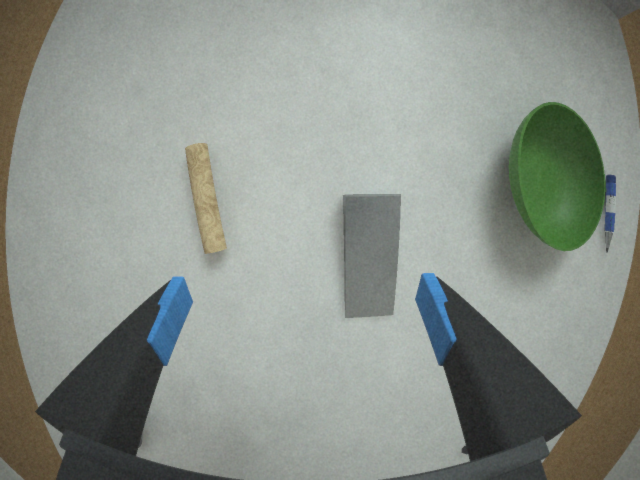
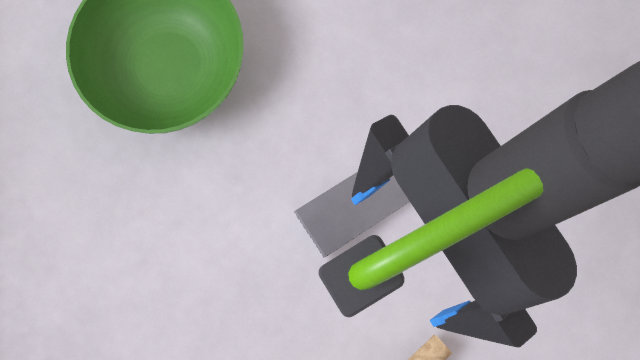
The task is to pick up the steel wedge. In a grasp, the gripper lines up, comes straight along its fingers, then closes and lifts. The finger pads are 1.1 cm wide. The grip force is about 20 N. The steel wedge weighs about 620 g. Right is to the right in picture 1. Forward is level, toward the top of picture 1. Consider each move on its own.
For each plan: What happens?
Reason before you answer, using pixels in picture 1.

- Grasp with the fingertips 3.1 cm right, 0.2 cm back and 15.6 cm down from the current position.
Open fingertips: (295, 243) and (392, 241)
Their height above the table: 0.6 cm
Way in: a finger hits the steel wedge at (395, 254).
Answer: A finger hits the steel wedge on the way in.

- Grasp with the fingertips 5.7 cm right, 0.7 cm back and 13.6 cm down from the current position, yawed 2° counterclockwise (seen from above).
Open fingertips: (323, 254) and (425, 247)
Their height above the table: 2.7 cm
Way in: clear.
Between the pads: nothing. They close 1.0 cm short of it.
Answer: The fingers miss it, and close on air.

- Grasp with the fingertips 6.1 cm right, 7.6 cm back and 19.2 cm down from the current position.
Open fingertips: (326, 306) and (406, 302)
Their height above the table: -2.9 cm
Way in: a finger hits the table at (326, 334).
Answer: A finger hits the table on the way in.
